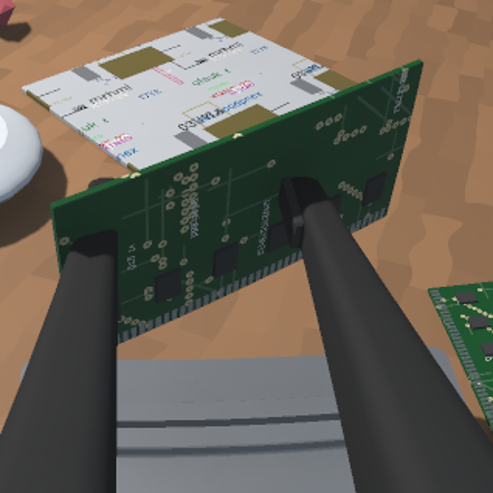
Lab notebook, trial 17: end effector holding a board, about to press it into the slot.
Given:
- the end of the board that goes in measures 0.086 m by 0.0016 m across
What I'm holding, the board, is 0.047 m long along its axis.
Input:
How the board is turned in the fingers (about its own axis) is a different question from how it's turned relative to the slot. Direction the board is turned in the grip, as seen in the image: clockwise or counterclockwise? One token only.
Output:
counterclockwise
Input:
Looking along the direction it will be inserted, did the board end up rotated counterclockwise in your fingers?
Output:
Yes
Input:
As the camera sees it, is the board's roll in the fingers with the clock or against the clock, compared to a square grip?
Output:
against the clock
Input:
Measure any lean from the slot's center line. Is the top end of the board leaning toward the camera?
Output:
Yes
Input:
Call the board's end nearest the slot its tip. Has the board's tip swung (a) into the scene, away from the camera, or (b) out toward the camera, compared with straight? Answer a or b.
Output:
a
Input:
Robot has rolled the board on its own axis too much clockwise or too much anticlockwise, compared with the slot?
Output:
anticlockwise
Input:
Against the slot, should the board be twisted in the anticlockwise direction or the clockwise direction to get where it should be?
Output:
clockwise
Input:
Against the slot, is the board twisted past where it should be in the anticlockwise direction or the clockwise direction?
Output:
anticlockwise
